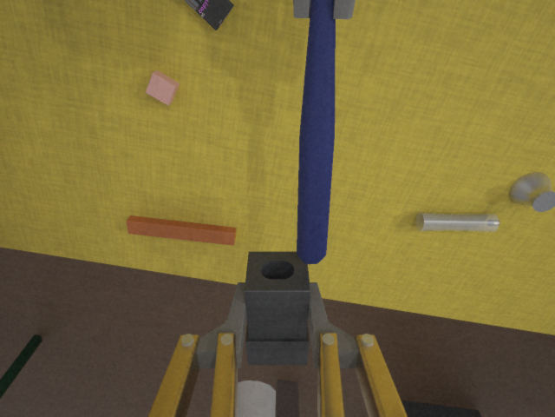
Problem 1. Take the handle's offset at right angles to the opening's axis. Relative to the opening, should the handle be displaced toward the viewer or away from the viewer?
Toward the viewer

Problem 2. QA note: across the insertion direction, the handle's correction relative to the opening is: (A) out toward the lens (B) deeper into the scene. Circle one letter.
A

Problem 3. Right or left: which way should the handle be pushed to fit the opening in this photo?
It should be pushed to the left.

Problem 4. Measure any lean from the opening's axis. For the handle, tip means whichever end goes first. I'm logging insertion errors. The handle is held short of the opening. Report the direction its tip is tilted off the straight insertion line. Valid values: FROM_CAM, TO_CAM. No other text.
TO_CAM
